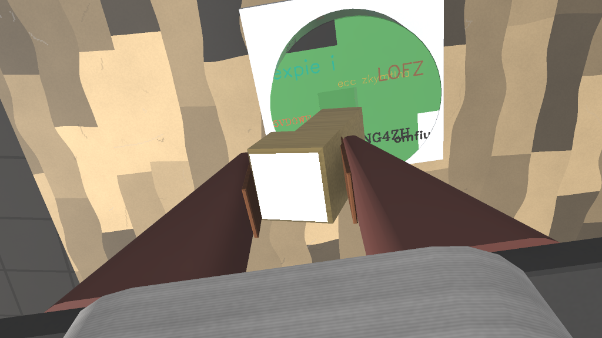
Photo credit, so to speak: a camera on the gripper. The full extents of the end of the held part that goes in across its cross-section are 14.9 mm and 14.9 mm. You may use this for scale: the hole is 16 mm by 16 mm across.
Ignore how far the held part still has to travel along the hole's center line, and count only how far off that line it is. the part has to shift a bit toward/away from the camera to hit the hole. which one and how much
away, 1 mm

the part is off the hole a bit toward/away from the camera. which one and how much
toward, 1 mm

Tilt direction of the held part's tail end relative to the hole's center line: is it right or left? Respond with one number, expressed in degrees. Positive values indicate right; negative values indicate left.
-19

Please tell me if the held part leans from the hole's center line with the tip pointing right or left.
right

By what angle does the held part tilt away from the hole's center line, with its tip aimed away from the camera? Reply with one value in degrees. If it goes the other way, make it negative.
10
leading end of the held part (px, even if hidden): (344, 126)
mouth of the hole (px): (339, 108)
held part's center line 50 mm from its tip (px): (294, 181)
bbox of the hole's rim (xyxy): [317, 86, 360, 128]
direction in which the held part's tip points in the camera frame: [0.35, -0.38, 0.86]
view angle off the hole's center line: 20°
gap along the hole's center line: 23 mm
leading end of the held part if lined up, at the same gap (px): (344, 129)
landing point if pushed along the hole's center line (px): (338, 106)
